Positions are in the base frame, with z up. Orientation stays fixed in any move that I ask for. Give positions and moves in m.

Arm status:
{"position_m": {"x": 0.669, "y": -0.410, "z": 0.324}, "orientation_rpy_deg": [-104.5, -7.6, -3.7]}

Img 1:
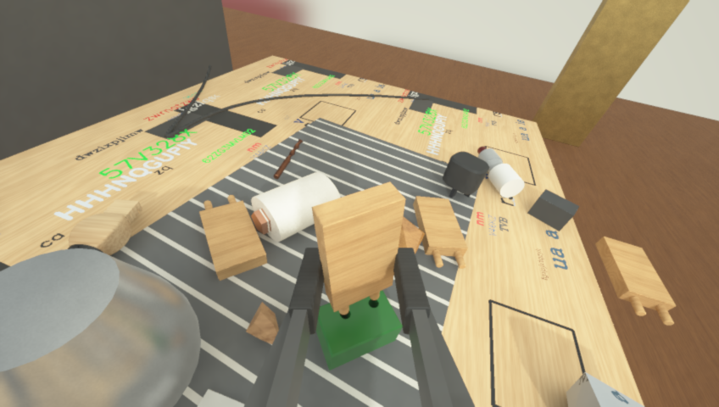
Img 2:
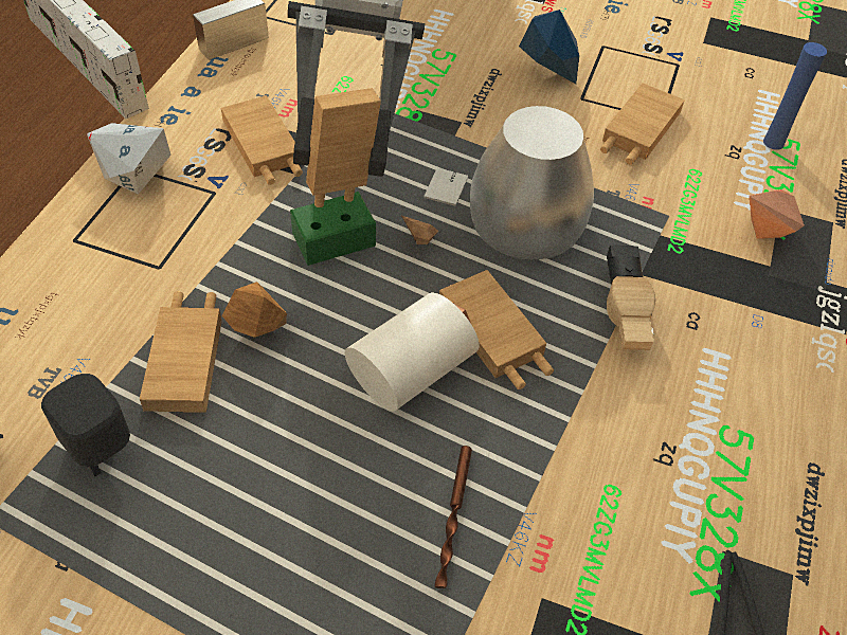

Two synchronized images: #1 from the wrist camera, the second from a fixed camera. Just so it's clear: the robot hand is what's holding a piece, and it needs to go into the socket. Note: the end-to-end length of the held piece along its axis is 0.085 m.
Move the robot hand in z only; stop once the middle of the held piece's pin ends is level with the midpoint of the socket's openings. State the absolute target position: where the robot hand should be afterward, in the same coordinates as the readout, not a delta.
{"x": 0.669, "y": -0.410, "z": 0.310}
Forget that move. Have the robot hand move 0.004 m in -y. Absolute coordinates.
{"x": 0.669, "y": -0.414, "z": 0.324}
